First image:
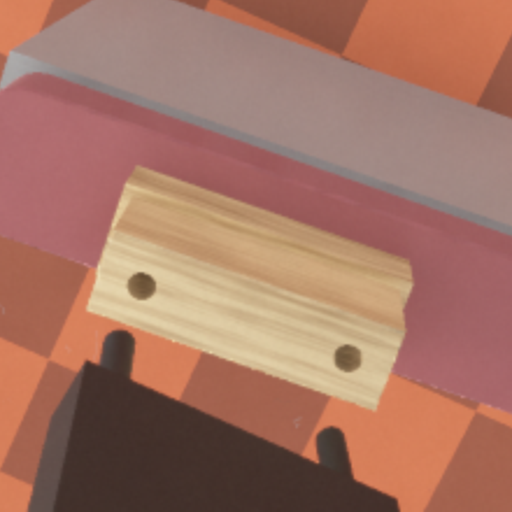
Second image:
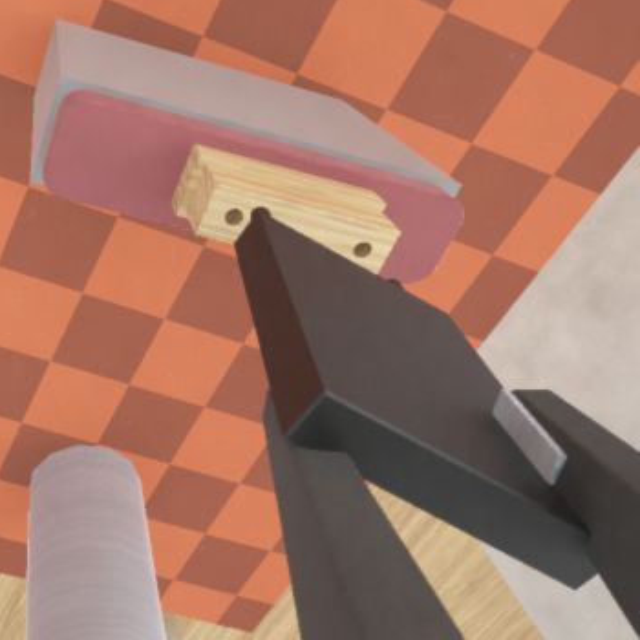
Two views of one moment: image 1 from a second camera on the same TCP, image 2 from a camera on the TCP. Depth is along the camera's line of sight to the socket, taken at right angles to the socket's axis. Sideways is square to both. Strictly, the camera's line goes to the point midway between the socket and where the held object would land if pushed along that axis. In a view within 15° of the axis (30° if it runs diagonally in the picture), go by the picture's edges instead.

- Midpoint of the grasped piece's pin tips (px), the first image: [227, 390]
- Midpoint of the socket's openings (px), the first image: [244, 322]
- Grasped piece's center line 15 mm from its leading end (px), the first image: [229, 465]
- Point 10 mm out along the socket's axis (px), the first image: [238, 357]
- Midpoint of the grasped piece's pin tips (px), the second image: [325, 250]
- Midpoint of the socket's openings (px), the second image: [299, 233]
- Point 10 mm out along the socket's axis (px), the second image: [312, 252]
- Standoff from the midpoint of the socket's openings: 14 mm
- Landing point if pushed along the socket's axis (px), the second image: [304, 224]
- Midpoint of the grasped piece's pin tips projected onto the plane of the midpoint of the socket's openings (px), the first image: [237, 338]
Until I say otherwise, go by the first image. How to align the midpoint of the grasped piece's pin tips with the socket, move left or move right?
Right
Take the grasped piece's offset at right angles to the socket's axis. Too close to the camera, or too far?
Too far.
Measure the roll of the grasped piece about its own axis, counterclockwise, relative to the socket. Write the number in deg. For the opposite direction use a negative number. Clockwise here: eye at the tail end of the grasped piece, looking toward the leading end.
-12
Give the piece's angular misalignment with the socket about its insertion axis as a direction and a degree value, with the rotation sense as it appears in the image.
clockwise 12 deg
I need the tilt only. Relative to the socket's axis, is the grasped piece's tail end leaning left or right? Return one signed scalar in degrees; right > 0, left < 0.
9
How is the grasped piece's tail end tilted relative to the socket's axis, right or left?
Right
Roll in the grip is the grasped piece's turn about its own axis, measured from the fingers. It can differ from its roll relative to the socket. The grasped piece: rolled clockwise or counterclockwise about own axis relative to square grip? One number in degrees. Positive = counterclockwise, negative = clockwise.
-27
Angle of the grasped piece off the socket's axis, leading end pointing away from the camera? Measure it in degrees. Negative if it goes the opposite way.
-2
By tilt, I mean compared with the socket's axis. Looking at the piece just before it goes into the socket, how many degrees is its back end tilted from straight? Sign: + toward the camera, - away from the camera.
-2°
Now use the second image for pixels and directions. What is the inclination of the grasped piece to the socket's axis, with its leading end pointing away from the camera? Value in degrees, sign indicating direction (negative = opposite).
8
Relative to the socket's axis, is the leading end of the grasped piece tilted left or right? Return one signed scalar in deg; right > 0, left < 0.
5
